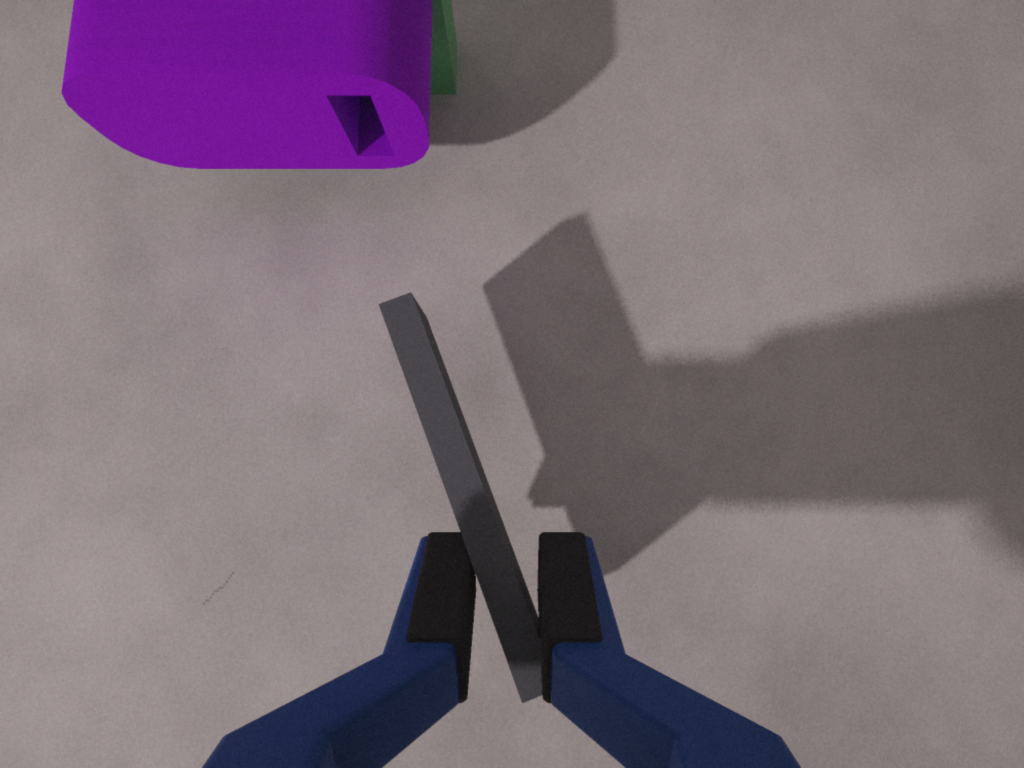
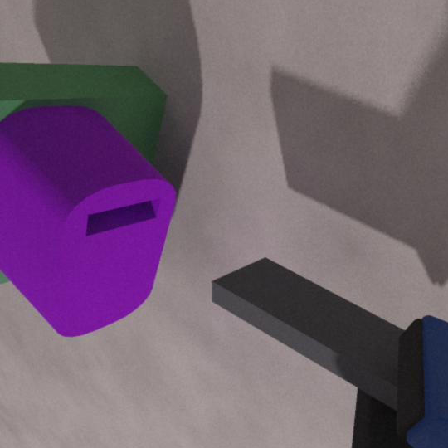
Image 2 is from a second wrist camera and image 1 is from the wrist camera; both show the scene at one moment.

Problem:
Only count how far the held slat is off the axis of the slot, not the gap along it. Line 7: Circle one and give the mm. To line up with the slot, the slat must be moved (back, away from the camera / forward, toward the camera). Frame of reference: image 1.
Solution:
Forward, toward the camera, 4.7 mm

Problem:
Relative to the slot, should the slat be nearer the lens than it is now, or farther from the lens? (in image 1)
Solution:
Nearer

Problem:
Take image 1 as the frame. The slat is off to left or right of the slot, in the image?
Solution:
Right

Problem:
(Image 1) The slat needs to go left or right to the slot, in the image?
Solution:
Left

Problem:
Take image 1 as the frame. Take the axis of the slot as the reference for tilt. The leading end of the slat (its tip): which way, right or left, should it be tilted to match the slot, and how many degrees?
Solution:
Right, 20.5°

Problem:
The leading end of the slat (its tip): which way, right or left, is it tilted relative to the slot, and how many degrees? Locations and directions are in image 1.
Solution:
Left, 20.5°
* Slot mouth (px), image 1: [363, 128]
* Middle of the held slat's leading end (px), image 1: [404, 310]
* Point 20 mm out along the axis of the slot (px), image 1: [359, 217]
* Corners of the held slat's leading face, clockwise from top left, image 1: [378, 303], [410, 291], [426, 316], [398, 326]
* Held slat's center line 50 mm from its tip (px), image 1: [486, 534]
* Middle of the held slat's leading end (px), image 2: [239, 278]
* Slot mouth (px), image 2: [125, 216]
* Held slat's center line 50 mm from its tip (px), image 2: [385, 359]
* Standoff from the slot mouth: 37.8 mm
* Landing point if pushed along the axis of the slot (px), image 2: [152, 190]
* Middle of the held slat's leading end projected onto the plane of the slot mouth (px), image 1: [409, 147]

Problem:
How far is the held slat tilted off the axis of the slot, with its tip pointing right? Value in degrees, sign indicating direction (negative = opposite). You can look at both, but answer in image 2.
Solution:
-12.5

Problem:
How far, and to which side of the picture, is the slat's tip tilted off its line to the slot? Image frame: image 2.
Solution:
12.5° to the left
